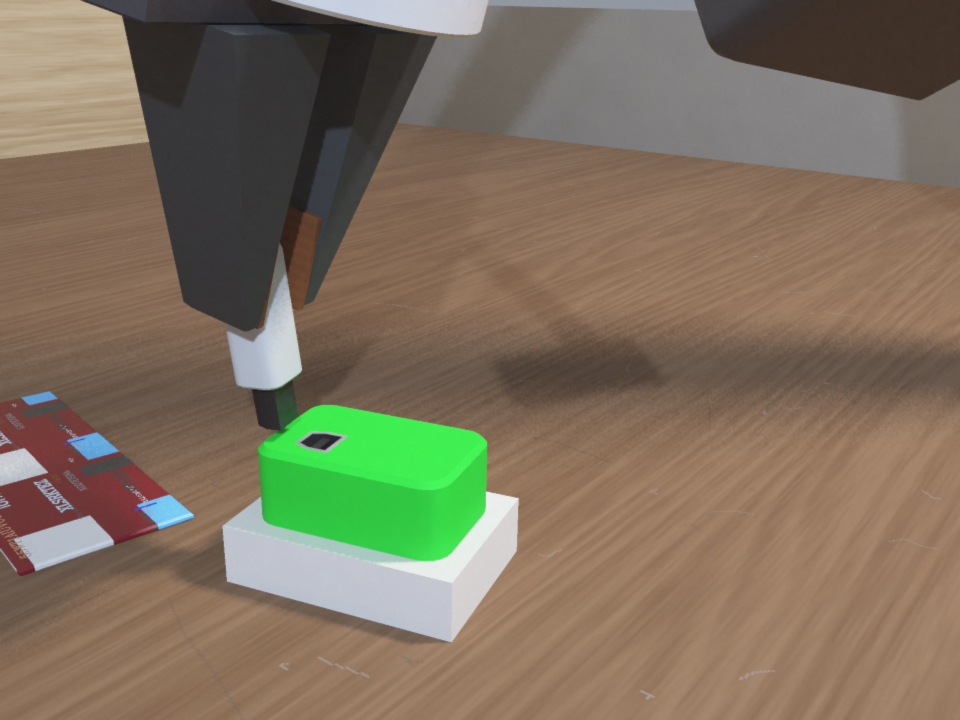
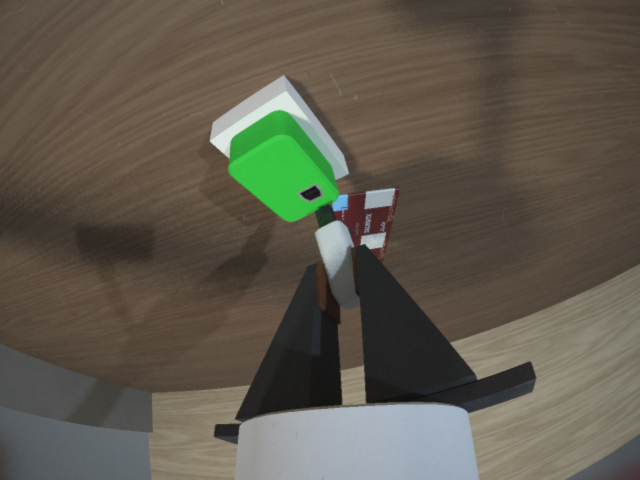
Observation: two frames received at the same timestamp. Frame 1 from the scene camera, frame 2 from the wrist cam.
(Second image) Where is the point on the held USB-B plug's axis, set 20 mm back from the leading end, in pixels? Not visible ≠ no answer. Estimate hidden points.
(335, 244)
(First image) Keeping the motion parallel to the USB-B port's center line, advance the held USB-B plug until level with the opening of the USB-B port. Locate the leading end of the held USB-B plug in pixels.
(278, 432)
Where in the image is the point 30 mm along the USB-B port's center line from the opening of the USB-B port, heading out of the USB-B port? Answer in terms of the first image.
(315, 323)
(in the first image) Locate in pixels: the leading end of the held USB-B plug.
(277, 422)
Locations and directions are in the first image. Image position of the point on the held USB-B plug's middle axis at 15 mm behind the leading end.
(267, 366)
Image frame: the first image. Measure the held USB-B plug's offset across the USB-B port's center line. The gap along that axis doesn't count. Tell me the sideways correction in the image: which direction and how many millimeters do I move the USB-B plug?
Right, 10.0 mm
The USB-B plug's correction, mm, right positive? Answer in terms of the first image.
10.0 mm
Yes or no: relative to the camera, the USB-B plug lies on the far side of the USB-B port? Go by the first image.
Yes
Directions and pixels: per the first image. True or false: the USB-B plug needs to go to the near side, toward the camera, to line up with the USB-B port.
True
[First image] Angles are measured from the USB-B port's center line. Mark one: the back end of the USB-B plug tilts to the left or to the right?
left
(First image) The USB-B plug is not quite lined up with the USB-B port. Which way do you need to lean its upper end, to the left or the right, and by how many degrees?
To the right, 5.9°
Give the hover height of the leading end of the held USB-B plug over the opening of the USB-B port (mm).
2.7
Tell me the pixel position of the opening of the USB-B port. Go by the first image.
(320, 440)
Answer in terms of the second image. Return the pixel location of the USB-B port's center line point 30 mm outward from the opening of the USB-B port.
(321, 247)
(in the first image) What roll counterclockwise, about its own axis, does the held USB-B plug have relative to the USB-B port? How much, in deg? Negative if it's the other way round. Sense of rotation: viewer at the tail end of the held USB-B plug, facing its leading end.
0.0
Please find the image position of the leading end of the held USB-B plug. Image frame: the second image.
(324, 210)
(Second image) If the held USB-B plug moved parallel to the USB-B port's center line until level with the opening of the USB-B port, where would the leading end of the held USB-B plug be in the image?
(324, 206)
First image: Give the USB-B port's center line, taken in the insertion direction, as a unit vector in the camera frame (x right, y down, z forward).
[-0.02, 0.94, 0.35]
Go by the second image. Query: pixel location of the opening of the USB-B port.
(311, 193)
